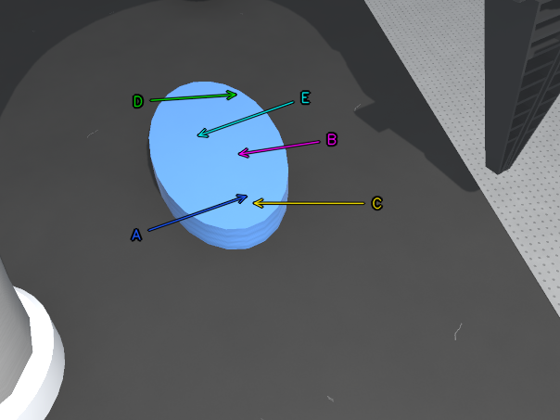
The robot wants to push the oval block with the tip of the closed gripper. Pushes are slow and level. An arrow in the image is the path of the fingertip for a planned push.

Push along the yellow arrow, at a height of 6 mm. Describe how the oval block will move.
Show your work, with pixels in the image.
The push goes from (363, 203) to (254, 203).
In the image, it goes mostly left.
The center of mass is at (217, 154).
The push's line passes below the center of mass.
Pushing left, below the center of mass, turns it clockwise.
Answer: It slides, and turns clockwise by about 15° (seen from above).
